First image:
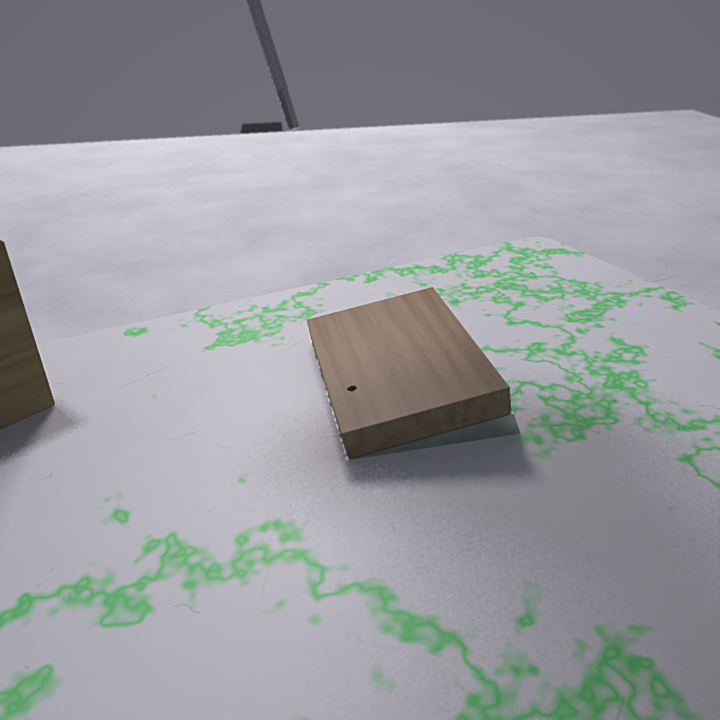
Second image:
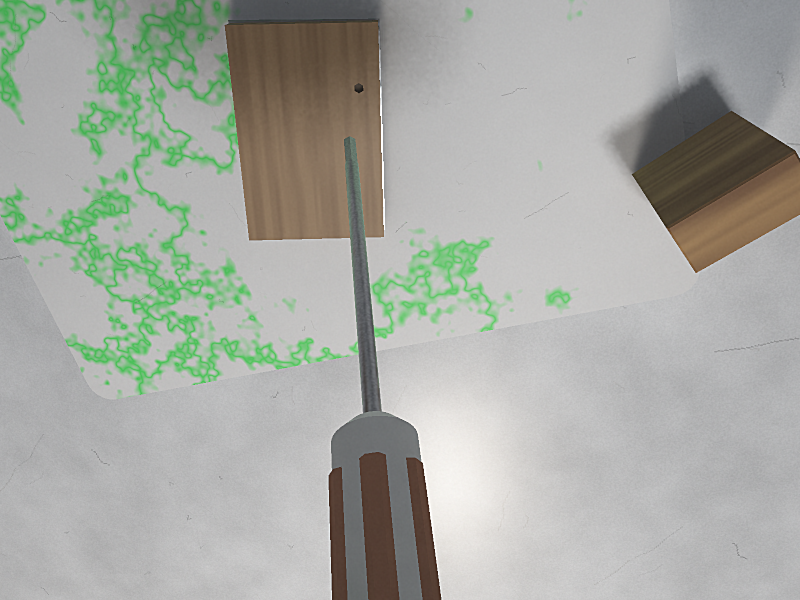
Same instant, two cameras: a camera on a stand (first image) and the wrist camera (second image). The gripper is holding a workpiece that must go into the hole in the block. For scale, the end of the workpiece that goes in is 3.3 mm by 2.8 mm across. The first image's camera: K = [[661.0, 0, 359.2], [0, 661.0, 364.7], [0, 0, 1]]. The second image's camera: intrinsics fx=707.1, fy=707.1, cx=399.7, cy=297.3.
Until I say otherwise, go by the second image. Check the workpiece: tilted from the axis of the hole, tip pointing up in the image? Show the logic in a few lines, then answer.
Tip at (349, 141)
50 mm back along its center line: (361, 282)
If it were straight, that would be at (340, 201)
The difference has a component of 87.4 px down in the image
At about 4.86 px/mm, that's 87.4 / 4.86 = 18.0 mm
Its tail end leans asin(18.0 / 50) = 21° that way, so its tip points up in the image
=> yes

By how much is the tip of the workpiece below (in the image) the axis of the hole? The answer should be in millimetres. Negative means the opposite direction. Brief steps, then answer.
Tip at (349, 141), hole at (358, 88)
Gap along the axis ≈ 81.4 mm
Pushed straight in, it lands at (357, 89)
Its miss has a component of 1.5 px down in the image
Scale that way ≈ 2.92 px/mm
Offset = 1.5 / 2.92 = 0.5 mm
=> +0.5

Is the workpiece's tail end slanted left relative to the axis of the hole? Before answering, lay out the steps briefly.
Tip at (349, 141)
50 mm back along its center line: (361, 282)
If it were straight, that would be at (340, 201)
The difference has a component of 18.1 px right
At about 5.19 px/mm, that's 18.1 / 5.19 = 3.5 mm
Its tail end leans asin(3.5 / 50) = 4° that way, so its tip points left
=> no
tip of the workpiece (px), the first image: (294, 129)
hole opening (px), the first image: (352, 388)
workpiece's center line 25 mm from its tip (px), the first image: (262, 29)
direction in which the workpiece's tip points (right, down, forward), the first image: [0.30, 0.94, 0.18]
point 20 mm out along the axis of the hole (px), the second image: (357, 97)
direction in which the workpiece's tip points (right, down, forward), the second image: [-0.10, -0.72, 0.69]
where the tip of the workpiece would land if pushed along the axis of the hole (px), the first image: (352, 387)

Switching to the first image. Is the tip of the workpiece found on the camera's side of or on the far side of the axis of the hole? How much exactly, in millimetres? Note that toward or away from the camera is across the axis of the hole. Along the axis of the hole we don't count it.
far side, 0.5 mm

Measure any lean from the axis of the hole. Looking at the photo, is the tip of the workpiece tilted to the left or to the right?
To the right.

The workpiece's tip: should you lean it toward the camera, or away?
away
